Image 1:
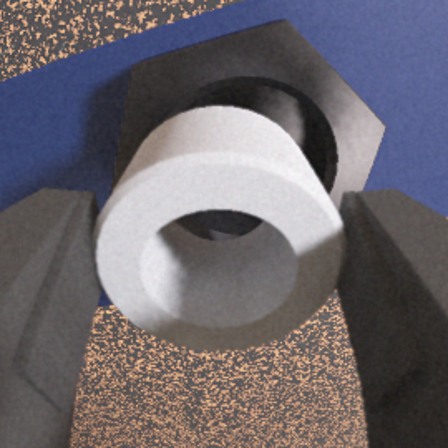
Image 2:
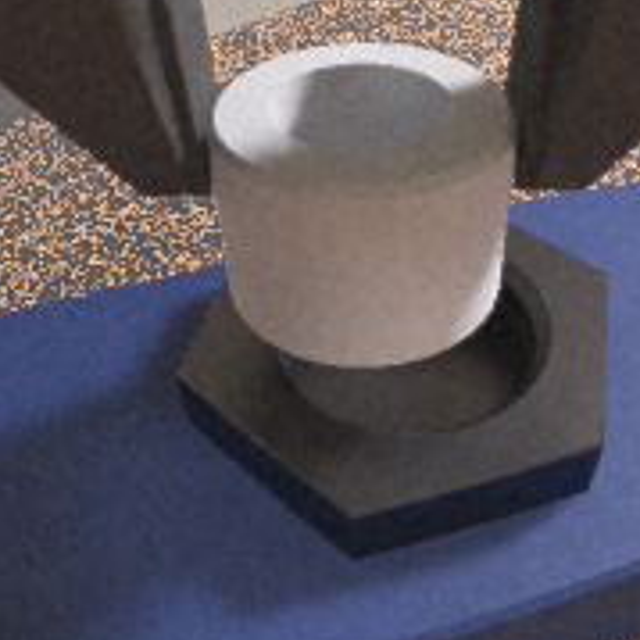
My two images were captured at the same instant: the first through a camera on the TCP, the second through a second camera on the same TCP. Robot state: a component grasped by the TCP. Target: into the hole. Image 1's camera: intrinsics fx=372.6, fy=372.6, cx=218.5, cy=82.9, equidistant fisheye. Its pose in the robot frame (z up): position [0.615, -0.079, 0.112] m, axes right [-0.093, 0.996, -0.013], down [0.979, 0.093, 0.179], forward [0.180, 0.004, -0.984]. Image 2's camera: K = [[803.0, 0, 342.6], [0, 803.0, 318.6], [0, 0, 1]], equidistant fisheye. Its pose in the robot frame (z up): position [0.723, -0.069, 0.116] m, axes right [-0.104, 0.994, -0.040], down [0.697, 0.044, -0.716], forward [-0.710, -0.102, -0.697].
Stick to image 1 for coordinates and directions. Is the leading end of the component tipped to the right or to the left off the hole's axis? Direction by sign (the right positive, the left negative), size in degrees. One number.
-1

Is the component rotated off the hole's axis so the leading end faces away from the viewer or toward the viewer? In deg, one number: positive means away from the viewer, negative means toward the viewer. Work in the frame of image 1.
1
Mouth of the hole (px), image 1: [246, 169]
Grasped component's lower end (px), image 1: [218, 195]
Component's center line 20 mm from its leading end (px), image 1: [218, 260]
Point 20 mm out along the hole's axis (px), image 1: [253, 219]
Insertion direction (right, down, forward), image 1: [0.01, -0.18, 0.98]
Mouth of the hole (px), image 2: [406, 319]
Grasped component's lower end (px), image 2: [364, 268]
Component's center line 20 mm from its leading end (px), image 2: [362, 129]
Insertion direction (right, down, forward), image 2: [0.04, 0.72, 0.70]
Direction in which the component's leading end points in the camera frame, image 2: [0.03, 0.72, 0.69]
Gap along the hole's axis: 10.0 mm
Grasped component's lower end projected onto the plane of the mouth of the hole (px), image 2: [365, 324]
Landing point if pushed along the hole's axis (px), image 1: [219, 173]
